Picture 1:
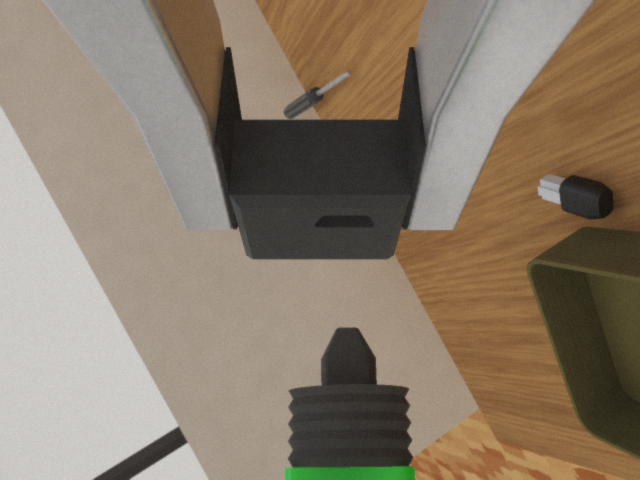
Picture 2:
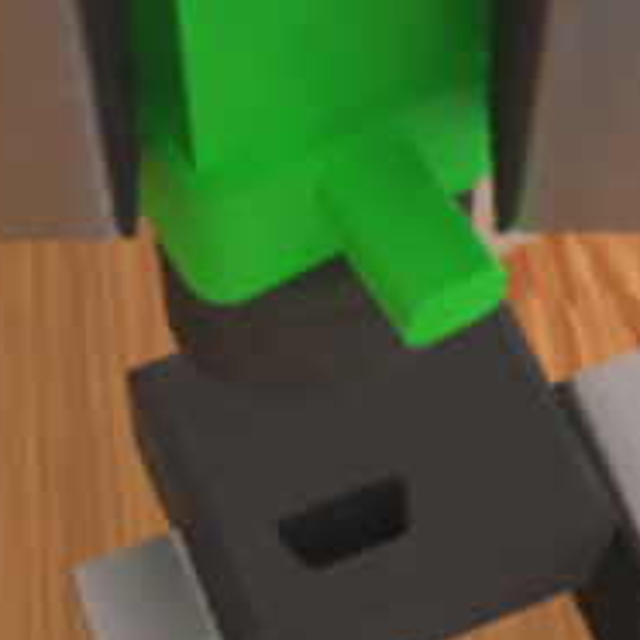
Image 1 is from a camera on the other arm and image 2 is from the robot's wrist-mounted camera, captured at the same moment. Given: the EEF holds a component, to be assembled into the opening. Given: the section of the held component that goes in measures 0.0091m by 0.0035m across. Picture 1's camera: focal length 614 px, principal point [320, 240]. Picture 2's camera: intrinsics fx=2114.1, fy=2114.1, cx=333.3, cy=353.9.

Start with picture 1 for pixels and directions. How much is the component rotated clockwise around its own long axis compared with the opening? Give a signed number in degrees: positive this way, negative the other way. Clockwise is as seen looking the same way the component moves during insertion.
-7
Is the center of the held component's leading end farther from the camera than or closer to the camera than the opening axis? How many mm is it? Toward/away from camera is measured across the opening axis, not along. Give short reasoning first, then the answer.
Picture 1: tip at [346, 328], opening at [345, 221]
Picture 2: tip at [319, 356], opening at [348, 524]
Let g be the gap along the axis, d the offset away from picture 1's camera, and s the offset to the right in picture 1
s ≈ 0.0 mm
In picture 1 it looks 17.6 mm out along the axis: 0.9 g + 0.44 d = 17.6
In picture 2 it looks 10.6 mm out along the axis: 0.35 g + 0.79 d - 0.5 s = 10.6
Solving: g = 16.6 mm, d = 6.1 mm
Answer: Farther, 6.1 mm
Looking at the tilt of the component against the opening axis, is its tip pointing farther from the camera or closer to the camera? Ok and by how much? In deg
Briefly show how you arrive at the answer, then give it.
If it were straight, the component would be seen about 74° from end-on
It's seen about 78° from end-on
Its tail end leans 78 - 74 = 4° farther from the camera, so its tip points closer to the camera
Answer: Closer, 4°
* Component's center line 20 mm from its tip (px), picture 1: [350, 456]
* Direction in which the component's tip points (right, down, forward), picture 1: [-0.01, -0.94, 0.34]
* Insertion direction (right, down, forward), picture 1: [0.00, -0.91, 0.42]
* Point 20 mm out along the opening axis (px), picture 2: [361, 412]
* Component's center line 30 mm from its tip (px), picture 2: [312, 81]
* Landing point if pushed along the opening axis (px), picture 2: [312, 454]
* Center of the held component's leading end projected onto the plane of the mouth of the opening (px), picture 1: [345, 236]
